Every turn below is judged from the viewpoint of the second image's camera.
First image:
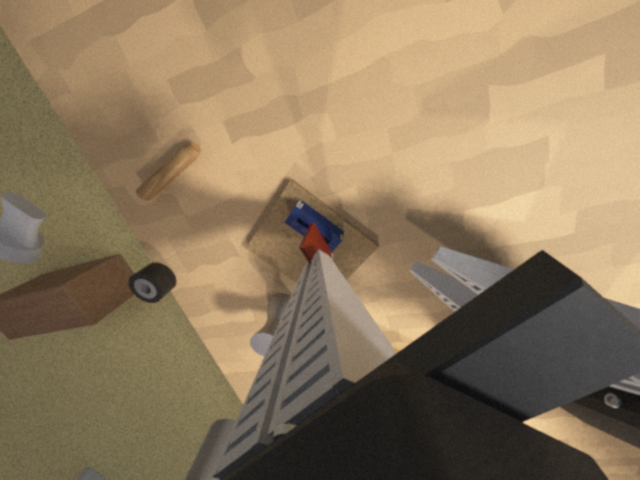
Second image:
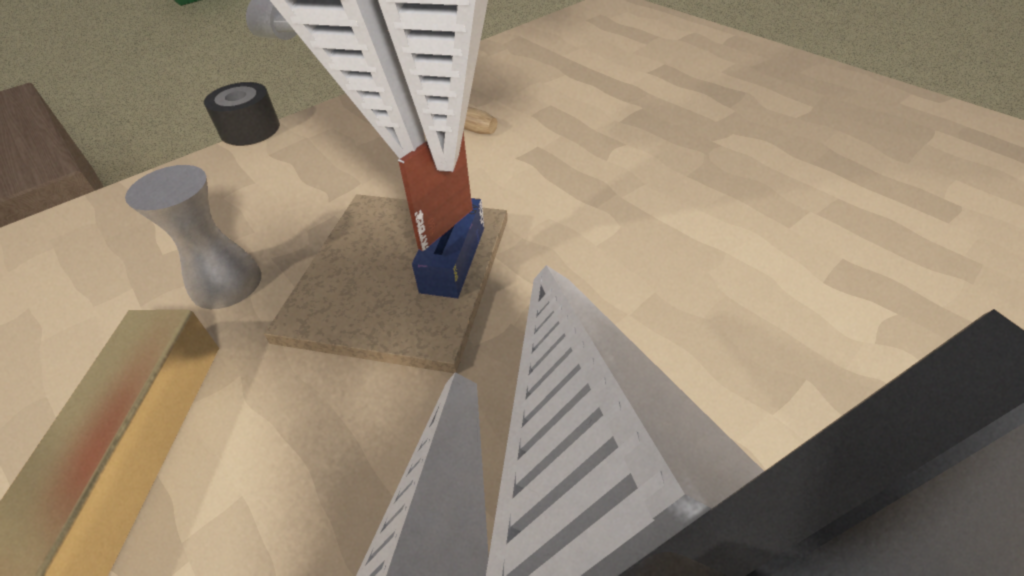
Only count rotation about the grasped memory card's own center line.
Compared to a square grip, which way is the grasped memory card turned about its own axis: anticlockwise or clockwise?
clockwise
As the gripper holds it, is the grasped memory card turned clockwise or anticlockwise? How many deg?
clockwise, 24°
